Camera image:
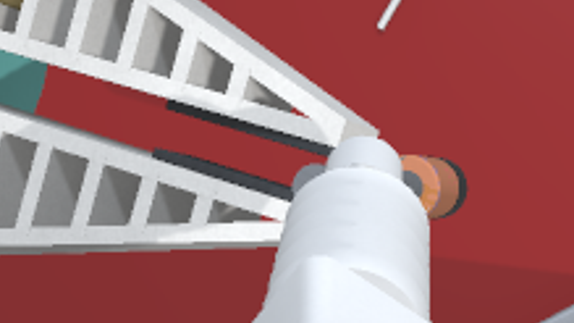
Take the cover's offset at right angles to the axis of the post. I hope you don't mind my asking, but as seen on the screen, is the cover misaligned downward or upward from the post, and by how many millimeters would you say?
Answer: Upward, 2.6 mm

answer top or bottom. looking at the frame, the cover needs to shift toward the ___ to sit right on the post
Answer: bottom

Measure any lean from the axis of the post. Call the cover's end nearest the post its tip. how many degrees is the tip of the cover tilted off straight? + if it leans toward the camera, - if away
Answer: -13°

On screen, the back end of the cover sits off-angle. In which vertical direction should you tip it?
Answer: Up

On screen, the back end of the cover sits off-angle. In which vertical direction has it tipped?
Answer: Down

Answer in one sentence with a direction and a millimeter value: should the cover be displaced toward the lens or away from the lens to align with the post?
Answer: It should be displaced 8.3 mm away from the lens.

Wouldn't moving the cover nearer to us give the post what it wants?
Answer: No

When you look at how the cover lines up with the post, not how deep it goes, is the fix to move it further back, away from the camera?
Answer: Yes
